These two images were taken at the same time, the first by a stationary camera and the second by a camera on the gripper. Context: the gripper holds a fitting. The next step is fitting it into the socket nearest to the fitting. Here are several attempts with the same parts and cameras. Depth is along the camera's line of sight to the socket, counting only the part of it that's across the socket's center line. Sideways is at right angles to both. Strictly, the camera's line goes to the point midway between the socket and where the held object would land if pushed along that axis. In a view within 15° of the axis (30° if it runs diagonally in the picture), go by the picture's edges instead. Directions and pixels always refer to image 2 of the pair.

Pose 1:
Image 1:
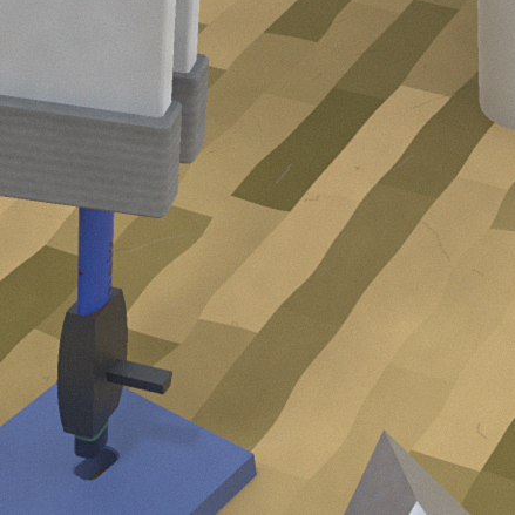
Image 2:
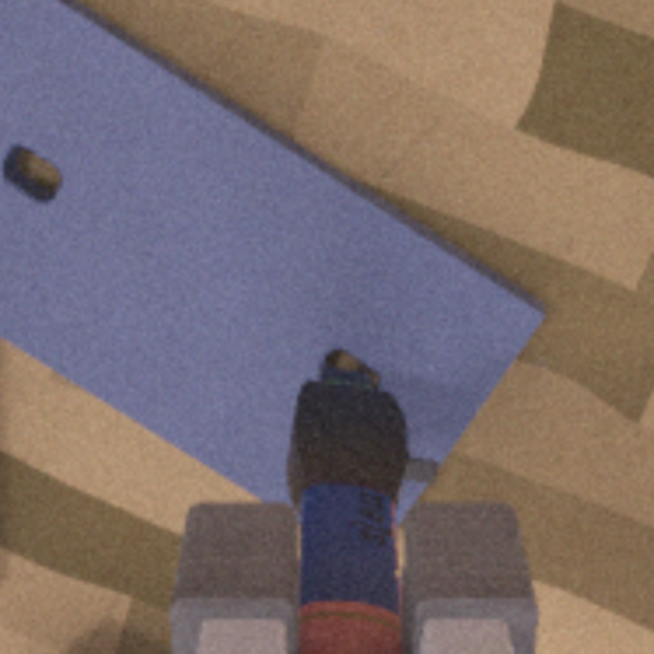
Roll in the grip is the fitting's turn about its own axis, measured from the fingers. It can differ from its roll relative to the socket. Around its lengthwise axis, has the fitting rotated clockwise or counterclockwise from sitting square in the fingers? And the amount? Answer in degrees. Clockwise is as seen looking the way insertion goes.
clockwise, 9°

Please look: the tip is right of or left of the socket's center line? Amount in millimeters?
0.0 mm

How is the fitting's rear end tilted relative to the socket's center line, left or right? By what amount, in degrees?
right, 13°

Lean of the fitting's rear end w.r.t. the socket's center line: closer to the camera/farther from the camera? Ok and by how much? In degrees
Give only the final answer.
farther, 2°

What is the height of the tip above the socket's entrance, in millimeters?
3.3 mm

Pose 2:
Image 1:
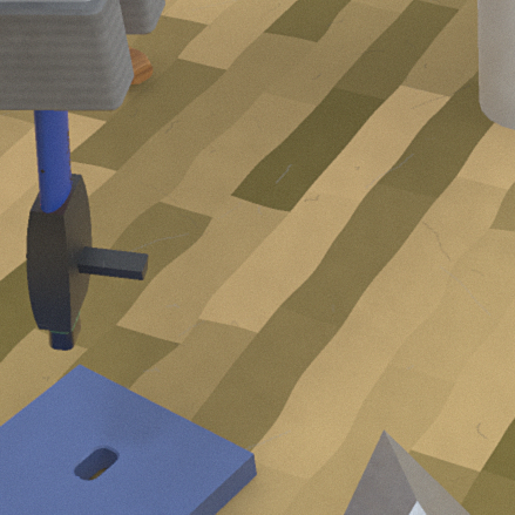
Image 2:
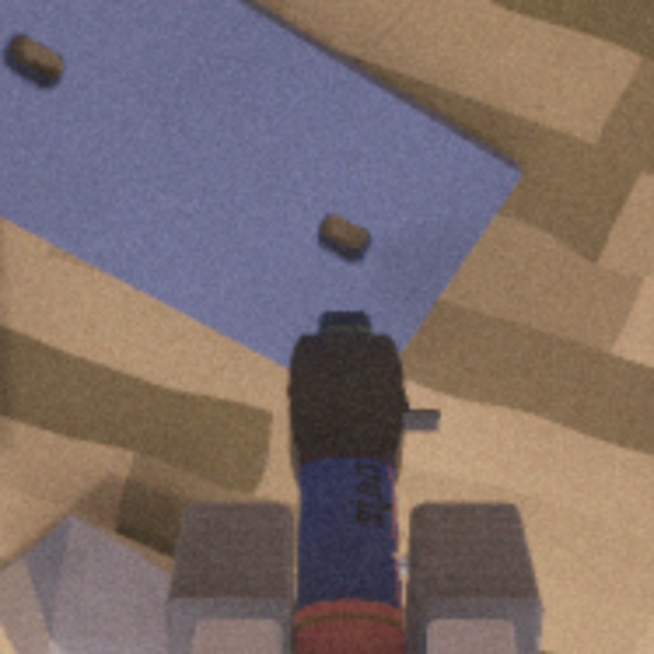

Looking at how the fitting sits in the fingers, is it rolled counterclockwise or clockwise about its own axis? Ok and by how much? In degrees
0°

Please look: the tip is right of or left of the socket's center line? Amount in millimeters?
left, 0.2 mm

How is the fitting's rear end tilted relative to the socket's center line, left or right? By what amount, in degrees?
0°

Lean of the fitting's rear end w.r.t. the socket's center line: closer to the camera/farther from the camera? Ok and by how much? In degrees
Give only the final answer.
farther, 7°

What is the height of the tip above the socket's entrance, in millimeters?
27.3 mm

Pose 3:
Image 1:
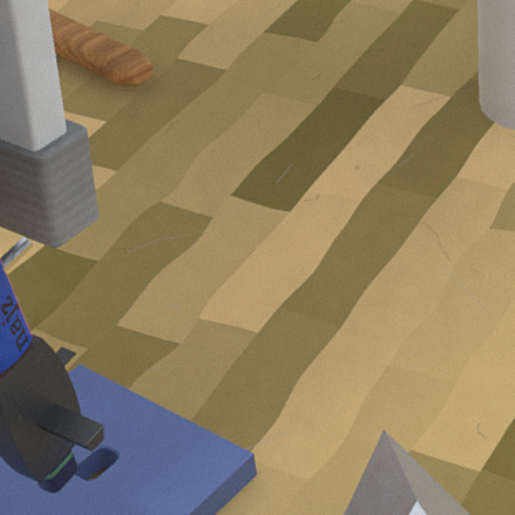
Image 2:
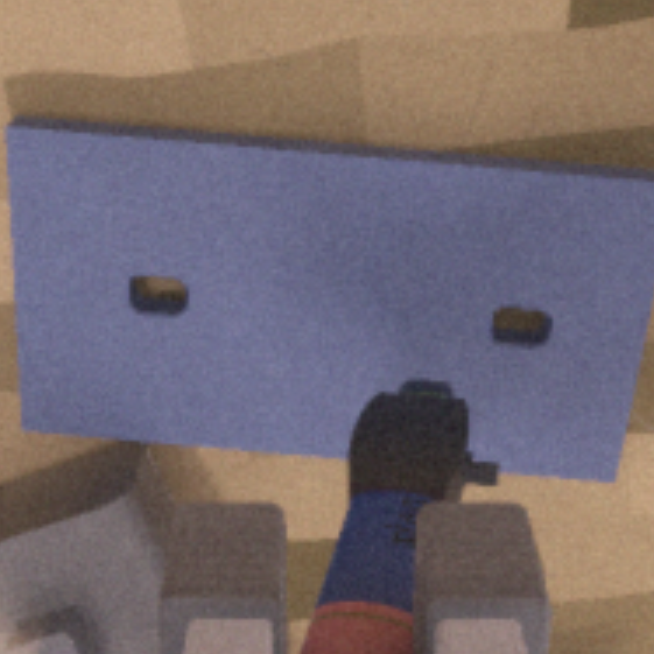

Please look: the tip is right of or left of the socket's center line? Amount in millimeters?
left, 11.7 mm

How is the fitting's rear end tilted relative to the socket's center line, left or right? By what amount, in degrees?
left, 7°

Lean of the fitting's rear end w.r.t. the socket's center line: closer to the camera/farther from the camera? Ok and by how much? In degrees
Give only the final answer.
closer, 2°

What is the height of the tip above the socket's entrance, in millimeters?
9.6 mm

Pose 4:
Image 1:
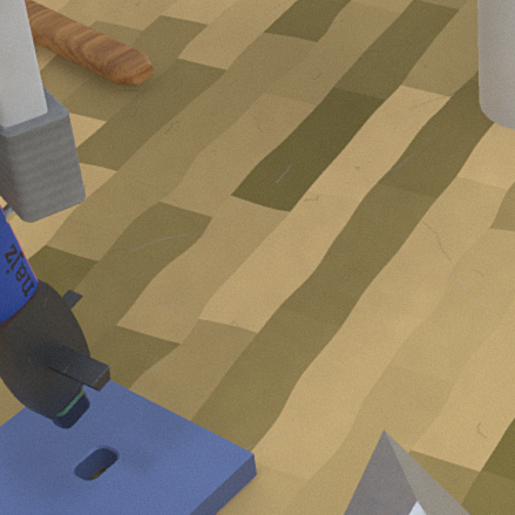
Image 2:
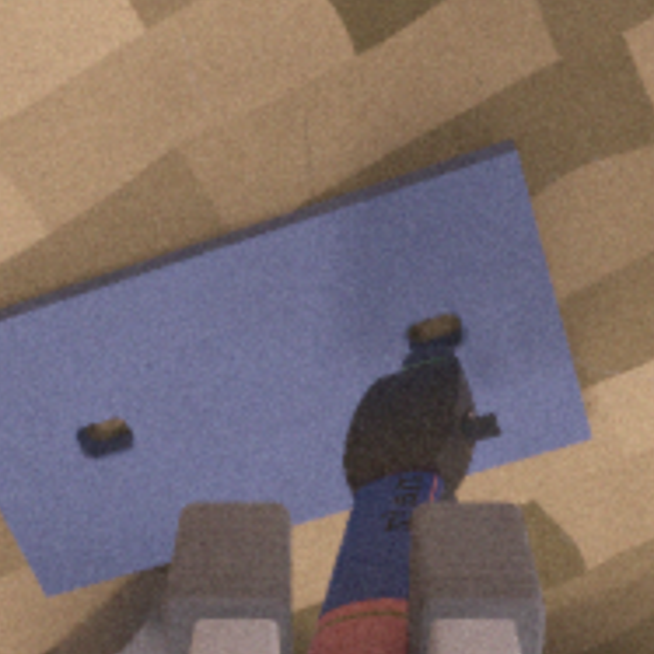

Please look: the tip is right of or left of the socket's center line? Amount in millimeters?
left, 1.1 mm

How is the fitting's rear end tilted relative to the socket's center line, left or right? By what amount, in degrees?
left, 11°

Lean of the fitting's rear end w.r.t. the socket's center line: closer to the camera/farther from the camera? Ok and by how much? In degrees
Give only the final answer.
farther, 2°

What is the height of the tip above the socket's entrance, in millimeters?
10.8 mm

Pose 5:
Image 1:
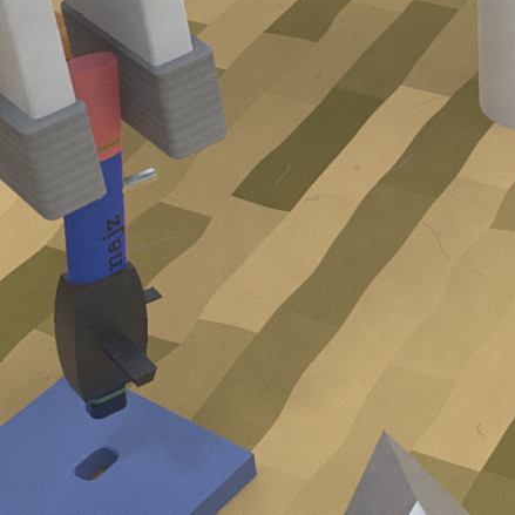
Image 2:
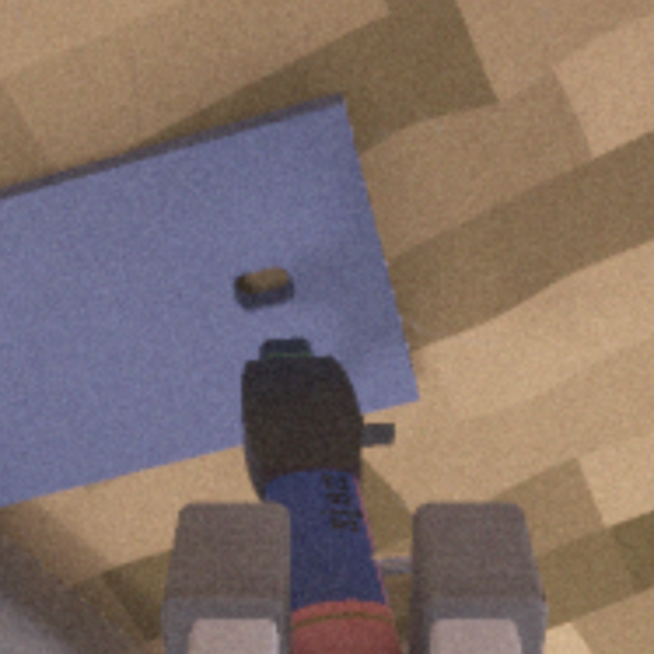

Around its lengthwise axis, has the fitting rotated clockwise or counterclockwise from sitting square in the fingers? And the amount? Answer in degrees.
0°

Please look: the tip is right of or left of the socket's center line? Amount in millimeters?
right, 2.7 mm

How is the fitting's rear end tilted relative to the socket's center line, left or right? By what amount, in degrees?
right, 5°

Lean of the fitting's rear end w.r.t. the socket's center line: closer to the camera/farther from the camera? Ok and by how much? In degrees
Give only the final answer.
farther, 3°

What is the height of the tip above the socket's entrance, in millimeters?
12.5 mm
